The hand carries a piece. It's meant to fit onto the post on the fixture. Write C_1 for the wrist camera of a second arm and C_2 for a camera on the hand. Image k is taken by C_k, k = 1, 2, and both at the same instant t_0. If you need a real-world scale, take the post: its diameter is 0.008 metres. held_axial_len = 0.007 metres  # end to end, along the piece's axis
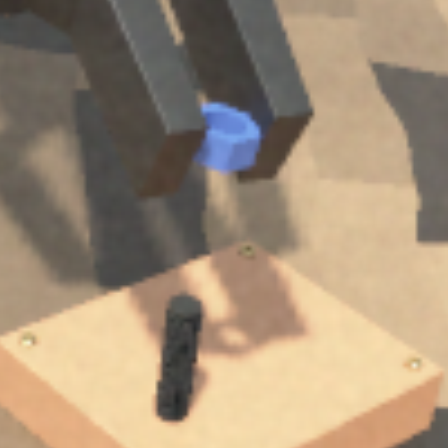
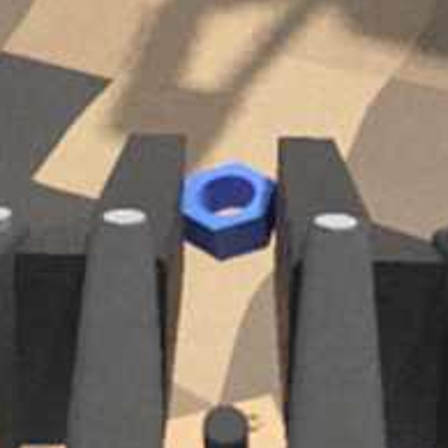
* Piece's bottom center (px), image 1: (216, 153)
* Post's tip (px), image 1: (186, 303)
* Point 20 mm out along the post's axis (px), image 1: (197, 222)
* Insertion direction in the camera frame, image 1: [-0.11, 0.79, 0.61]
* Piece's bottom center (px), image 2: (232, 228)
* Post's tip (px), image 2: (225, 423)
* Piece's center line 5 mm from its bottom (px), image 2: (228, 203)
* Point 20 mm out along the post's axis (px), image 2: (223, 347)
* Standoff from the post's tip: 40 mm
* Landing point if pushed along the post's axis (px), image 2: (235, 390)
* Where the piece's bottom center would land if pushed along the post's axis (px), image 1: (192, 322)

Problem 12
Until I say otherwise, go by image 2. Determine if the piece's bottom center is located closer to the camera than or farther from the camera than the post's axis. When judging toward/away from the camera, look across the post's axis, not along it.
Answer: Farther

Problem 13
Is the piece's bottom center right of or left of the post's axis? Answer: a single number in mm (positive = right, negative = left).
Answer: 2

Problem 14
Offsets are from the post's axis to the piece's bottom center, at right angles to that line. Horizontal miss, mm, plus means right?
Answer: 2 mm

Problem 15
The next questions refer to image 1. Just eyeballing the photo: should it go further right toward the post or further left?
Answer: It should go further left.

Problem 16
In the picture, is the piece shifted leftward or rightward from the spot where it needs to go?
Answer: It's shifted rightward.
